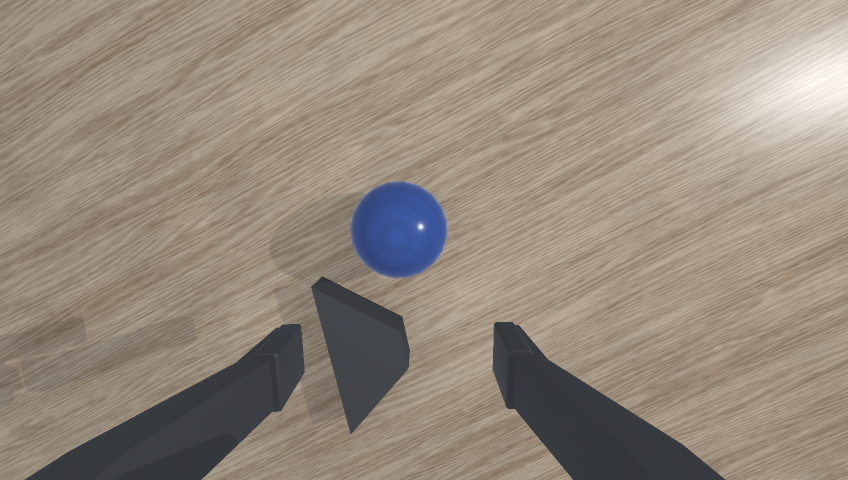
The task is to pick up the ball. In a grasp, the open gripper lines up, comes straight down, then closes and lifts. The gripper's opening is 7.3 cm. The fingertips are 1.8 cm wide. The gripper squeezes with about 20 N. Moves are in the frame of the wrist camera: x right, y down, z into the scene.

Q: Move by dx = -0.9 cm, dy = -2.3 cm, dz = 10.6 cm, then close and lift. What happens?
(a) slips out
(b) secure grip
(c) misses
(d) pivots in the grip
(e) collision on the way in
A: a
